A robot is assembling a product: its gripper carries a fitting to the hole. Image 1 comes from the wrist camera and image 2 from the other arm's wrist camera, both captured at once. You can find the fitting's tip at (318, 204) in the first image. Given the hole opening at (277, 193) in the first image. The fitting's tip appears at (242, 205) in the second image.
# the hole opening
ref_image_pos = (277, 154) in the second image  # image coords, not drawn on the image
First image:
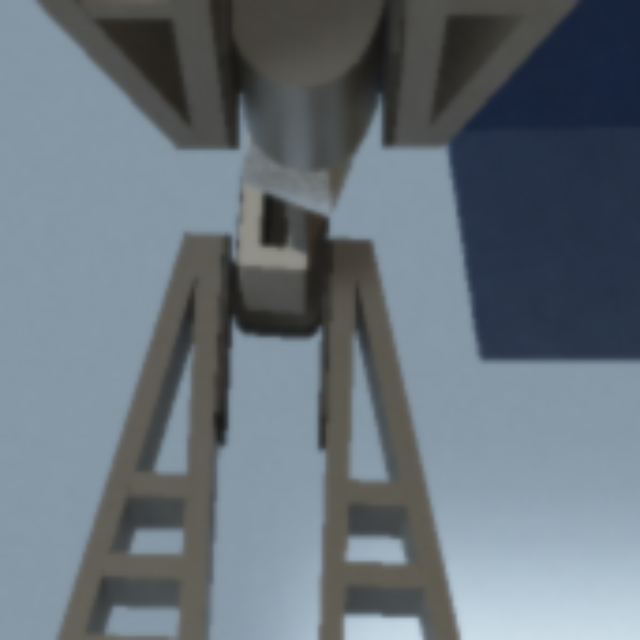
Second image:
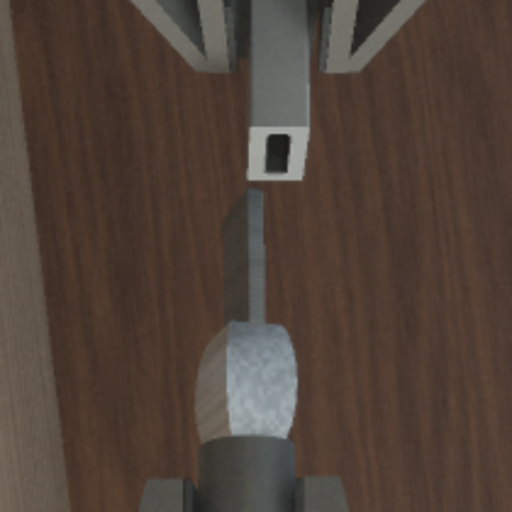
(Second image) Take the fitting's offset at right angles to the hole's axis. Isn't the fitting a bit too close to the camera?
Yes

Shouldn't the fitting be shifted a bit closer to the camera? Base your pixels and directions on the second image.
No

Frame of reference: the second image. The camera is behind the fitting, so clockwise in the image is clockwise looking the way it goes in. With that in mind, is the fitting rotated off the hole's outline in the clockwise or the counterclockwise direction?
It's rotated off in the clockwise direction.

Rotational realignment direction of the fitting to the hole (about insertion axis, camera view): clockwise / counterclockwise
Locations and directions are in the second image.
counterclockwise
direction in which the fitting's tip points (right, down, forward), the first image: [0.02, 0.00, 1.00]
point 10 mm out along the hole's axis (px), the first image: (275, 162)
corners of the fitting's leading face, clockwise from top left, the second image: (247, 187), (262, 189), (237, 221), (222, 219)
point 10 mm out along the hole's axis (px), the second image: (277, 228)
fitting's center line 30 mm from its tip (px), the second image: (245, 437)
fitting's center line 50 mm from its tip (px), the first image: (308, 11)
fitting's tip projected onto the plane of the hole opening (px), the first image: (318, 229)

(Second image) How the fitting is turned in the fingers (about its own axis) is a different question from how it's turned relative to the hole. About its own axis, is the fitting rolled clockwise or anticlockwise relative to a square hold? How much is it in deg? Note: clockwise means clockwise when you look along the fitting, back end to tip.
clockwise, 22°
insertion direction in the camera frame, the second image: [-0.01, -0.99, 0.16]
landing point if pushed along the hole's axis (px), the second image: (241, 142)
